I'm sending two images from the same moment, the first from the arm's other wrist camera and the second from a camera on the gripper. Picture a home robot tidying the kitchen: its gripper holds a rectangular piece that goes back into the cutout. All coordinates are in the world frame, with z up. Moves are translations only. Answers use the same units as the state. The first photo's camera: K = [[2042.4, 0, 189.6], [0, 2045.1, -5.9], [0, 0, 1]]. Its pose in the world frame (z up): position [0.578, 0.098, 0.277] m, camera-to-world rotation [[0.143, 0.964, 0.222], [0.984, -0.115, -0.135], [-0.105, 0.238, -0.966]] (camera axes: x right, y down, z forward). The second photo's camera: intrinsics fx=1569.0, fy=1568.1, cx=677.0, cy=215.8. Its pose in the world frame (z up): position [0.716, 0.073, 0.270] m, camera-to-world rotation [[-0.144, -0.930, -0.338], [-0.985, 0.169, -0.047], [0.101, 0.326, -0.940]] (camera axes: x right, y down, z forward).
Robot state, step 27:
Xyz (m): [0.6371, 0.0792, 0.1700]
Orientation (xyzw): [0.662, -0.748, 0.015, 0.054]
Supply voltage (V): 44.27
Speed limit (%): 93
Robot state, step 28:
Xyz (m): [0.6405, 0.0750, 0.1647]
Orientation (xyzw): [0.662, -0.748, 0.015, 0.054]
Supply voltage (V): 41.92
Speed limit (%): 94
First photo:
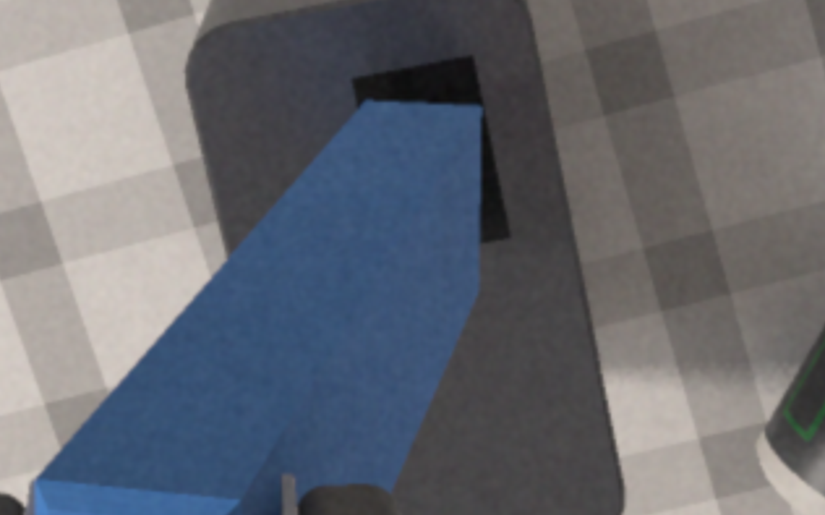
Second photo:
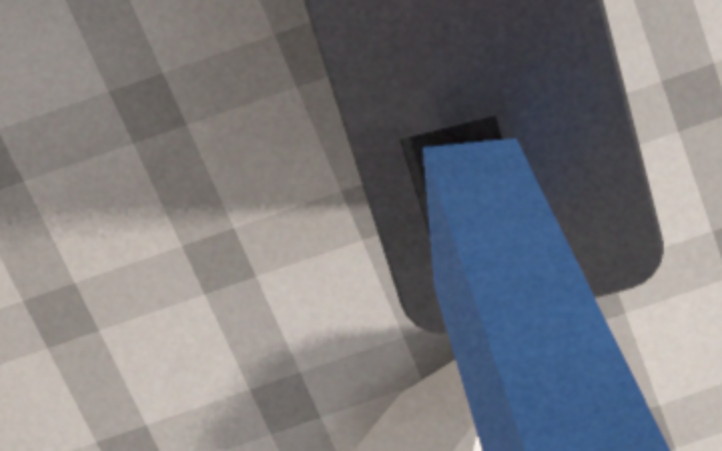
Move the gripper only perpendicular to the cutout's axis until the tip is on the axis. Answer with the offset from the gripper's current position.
[-0.0010, 0.0010, 0.0000]
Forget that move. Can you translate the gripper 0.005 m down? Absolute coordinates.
[0.6405, 0.0750, 0.1597]
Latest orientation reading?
[0.662, -0.748, 0.015, 0.054]
